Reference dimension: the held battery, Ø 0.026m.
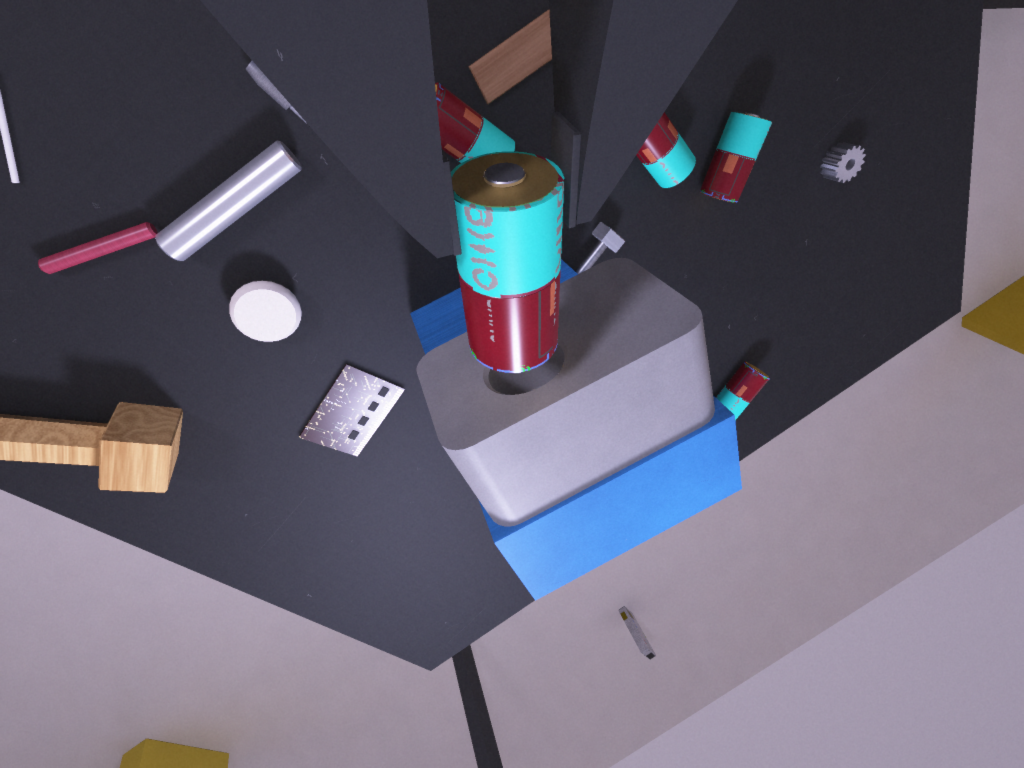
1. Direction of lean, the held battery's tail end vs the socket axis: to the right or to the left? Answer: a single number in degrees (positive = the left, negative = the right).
-14.8
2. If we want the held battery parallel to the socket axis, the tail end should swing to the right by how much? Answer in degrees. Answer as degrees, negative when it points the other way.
-14.8
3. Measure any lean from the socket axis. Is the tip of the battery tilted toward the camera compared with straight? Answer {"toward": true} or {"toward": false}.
{"toward": false}
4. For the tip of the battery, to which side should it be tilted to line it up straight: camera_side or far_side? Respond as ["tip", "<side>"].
["tip", "camera_side"]
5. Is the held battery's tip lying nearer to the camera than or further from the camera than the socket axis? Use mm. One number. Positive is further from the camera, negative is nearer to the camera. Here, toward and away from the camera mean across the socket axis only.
-20
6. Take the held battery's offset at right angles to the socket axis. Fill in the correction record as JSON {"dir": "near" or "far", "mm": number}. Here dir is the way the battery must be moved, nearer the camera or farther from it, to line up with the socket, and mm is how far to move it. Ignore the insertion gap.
{"dir": "far", "mm": 20}
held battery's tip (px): [513, 340]
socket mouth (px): [524, 362]
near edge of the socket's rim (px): [534, 386]
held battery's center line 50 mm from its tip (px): [504, 177]
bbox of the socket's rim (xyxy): [487, 336, 563, 391]
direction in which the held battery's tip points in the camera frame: [0.04, 0.65, 0.76]
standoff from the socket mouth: 24 mm
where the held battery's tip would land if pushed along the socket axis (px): [538, 396]
